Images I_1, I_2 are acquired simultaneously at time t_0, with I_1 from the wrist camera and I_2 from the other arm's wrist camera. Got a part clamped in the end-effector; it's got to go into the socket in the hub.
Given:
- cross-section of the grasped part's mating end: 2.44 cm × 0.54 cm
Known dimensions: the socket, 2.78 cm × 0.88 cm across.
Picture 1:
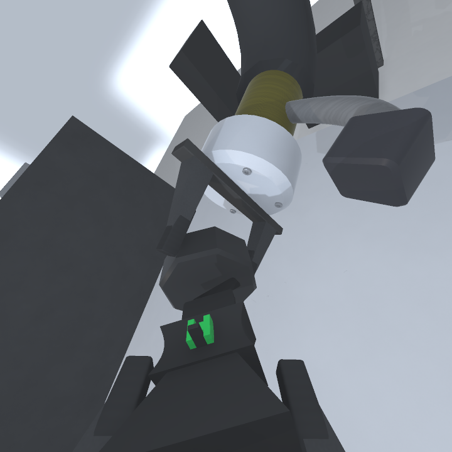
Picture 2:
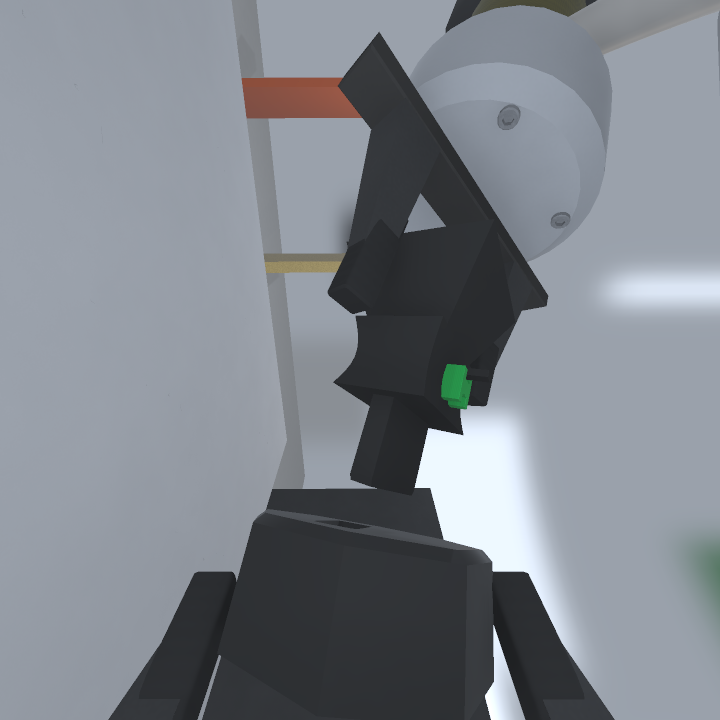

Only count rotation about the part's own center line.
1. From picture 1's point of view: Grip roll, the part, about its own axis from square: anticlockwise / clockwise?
Anticlockwise
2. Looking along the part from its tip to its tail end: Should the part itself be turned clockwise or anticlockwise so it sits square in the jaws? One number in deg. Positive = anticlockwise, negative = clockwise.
19
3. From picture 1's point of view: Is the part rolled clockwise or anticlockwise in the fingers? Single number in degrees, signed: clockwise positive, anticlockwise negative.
-19
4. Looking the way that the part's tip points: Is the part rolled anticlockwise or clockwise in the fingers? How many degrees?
19 degrees anticlockwise
